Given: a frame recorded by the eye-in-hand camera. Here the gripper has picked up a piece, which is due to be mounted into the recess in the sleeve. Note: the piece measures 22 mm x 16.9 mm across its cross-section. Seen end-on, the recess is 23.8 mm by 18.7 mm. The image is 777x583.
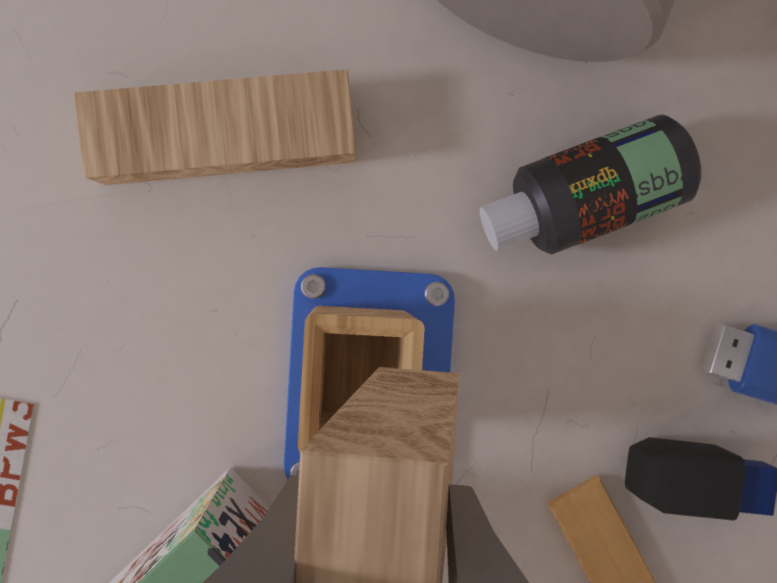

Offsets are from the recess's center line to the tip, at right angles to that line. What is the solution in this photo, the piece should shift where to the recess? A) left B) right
A
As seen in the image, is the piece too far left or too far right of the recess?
Too far right
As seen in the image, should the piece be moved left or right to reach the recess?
Left
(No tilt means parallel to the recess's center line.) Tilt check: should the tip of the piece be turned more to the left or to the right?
left
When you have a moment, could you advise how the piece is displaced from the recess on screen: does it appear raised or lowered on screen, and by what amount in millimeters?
Lowered, 4.9 mm
